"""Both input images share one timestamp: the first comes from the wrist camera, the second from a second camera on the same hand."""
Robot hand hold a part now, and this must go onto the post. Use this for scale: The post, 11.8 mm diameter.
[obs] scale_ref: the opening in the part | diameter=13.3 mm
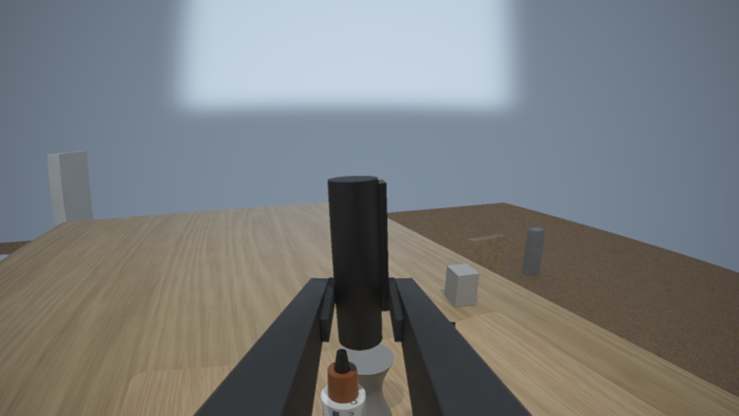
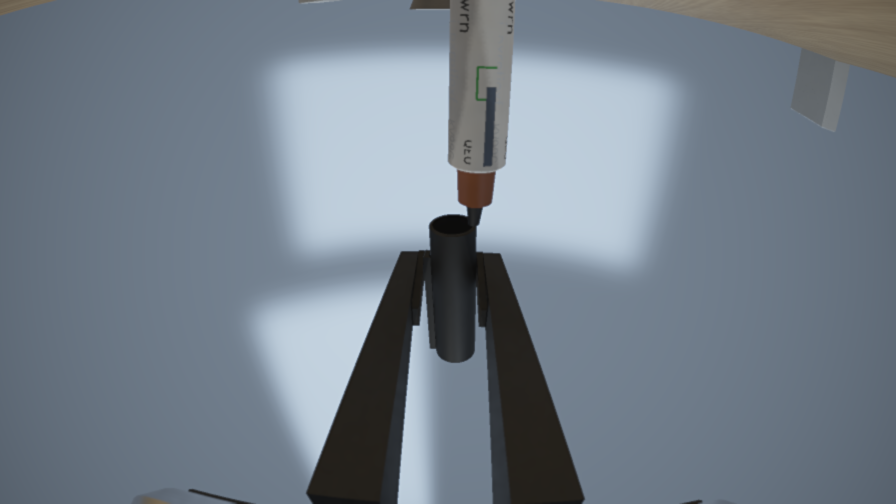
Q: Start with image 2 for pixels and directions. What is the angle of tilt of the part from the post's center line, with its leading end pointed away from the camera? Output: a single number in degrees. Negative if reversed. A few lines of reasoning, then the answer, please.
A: Leading end at [452, 224]
50 mm back along its center line: [455, 337]
If it were straight, that would be at [450, 337]
The difference has a component of 0.4 px away from the camera
At about 1.75 px/mm, that's 0.4 / 1.75 = 0.2 mm
Its back end leans asin(0.2 / 50) = 0° that way
So: 0
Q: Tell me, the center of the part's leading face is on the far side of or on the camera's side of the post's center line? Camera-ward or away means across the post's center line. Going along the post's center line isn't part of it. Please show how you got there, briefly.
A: Image 2: leading end at [452, 224], post at [473, 223]
Image 1: leading end at [360, 338], post at [341, 351]
Let g be the gap along the axis, d the offset away from image 2's camera, and s the offset to the right in image 2
s ≈ -6.7 mm
In image 2 it looks 0.5 mm out along the axis: 0.88 g - 0.47 d - 0.01 s = 0.5
In image 1 it looks 4.4 mm out along the axis: 0.82 g + 0.58 d + 0.02 s = 4.4
Solving: g = 2.7 mm, d = 4.1 mm
So: far side
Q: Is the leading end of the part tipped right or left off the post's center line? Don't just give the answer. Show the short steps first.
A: Leading end at [452, 224]
50 mm back along its center line: [455, 337]
If it were straight, that would be at [450, 337]
The difference has a component of 5.2 px right
At about 2.56 px/mm, that's 5.2 / 2.56 = 2.0 mm
Its back end leans asin(2.0 / 50) = 2° that way, so its leading end points left
So: left
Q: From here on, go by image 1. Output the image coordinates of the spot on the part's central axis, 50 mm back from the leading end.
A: [353, 199]
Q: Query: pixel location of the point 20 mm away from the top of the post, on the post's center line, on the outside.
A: [339, 301]
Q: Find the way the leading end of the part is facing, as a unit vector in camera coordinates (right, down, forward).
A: [0.03, 0.98, 0.20]
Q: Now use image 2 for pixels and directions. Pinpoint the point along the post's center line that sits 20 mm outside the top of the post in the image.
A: [471, 276]
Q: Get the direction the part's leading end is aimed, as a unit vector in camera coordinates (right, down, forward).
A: [-0.03, -0.85, -0.53]
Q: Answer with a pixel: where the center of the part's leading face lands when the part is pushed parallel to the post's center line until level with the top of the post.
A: [452, 217]
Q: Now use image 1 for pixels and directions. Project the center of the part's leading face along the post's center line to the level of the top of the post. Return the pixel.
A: [360, 344]
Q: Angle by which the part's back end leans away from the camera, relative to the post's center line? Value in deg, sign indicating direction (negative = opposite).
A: 0
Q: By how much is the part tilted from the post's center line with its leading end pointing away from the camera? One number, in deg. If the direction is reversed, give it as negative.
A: 0
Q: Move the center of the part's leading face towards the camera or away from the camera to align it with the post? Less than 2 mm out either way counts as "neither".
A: towards
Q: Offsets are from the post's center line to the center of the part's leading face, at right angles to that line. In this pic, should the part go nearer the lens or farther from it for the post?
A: Nearer
